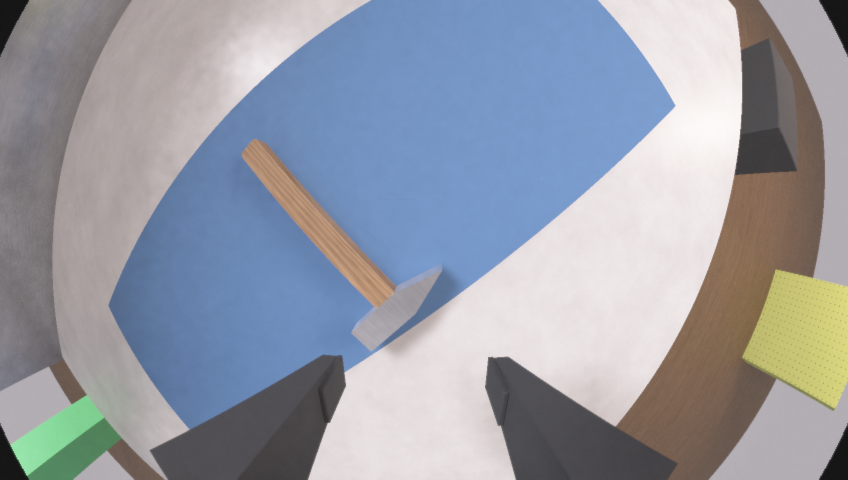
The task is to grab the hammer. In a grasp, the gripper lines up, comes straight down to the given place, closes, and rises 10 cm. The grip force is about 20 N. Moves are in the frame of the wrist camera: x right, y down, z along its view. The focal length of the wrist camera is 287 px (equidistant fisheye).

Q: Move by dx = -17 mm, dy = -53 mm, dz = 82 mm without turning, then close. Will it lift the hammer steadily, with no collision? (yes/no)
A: no

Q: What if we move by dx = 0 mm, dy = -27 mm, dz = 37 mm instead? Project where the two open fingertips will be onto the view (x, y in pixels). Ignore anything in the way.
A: (359, 296) and (474, 297)

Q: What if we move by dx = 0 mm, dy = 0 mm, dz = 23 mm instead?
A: (356, 351) and (477, 353)

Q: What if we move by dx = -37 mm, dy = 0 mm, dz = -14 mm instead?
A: (256, 373) and (397, 390)

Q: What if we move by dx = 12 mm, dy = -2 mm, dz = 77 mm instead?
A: (390, 320) and (480, 319)
